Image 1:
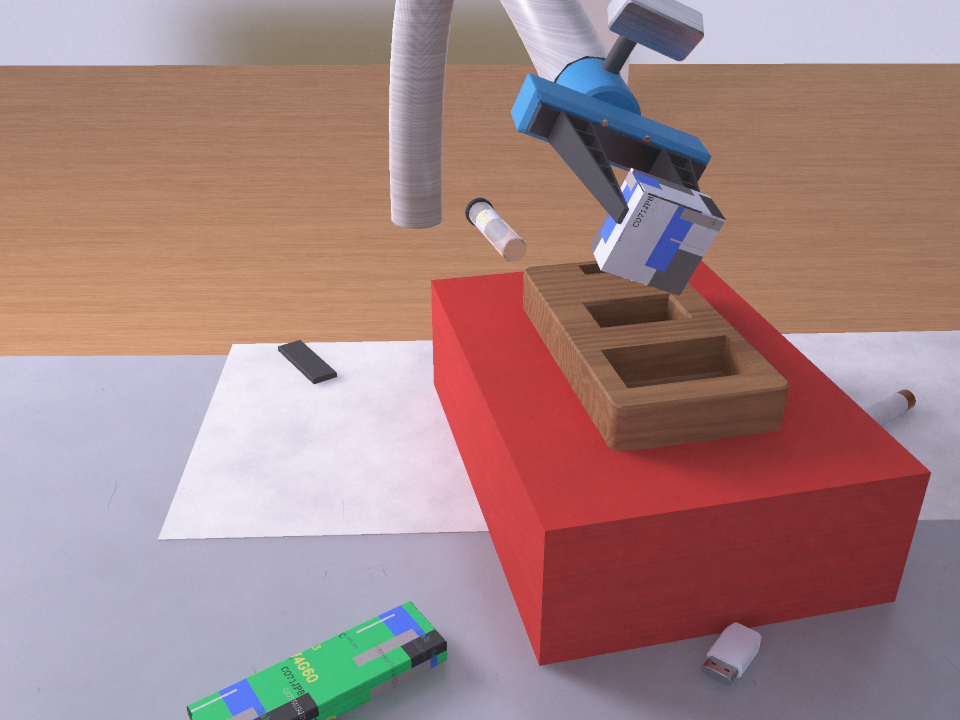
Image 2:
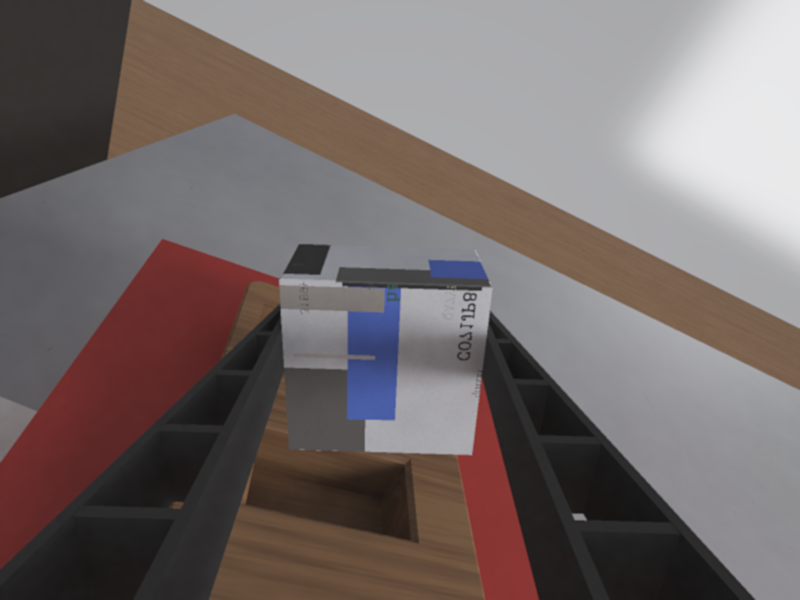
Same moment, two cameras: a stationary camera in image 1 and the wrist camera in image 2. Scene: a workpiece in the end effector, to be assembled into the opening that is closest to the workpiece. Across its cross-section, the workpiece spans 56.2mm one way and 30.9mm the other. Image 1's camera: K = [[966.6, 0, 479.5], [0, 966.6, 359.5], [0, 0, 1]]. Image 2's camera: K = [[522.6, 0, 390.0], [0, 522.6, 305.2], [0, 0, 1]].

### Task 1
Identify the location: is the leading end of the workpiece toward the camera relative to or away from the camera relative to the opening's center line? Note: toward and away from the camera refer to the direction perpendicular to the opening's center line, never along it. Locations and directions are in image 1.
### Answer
Toward
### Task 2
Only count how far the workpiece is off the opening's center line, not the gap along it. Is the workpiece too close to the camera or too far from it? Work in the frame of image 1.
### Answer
Too close
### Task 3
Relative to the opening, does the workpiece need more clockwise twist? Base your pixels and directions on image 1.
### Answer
No.
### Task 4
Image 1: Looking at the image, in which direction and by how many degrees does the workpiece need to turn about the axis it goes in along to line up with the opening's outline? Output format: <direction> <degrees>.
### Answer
counterclockwise 5
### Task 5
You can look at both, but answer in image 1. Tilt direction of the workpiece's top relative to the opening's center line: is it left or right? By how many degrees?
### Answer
Right, 23°
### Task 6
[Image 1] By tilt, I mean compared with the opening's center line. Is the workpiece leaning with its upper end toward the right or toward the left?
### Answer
Its upper end is leaning toward the right.
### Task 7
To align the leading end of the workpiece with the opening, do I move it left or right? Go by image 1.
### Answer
Right
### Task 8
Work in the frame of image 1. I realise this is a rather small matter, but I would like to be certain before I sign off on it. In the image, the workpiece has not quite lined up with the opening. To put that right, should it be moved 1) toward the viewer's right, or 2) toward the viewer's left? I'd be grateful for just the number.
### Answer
1
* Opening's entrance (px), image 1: (636, 310)
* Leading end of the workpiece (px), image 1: (634, 270)
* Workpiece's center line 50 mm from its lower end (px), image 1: (673, 202)
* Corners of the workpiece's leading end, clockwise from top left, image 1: (589, 245), (665, 270), (679, 295), (600, 270)
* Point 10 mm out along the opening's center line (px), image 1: (637, 295)
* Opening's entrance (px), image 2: (335, 478)
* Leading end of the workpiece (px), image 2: (381, 422)
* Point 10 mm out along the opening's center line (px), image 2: (346, 460)
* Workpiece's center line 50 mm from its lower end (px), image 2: (386, 283)
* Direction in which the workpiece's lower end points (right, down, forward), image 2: [-0.03, 0.91, 0.41]
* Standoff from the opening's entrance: 2.93 cm
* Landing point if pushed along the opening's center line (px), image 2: (349, 476)
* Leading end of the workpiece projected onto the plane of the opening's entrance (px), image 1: (630, 312)
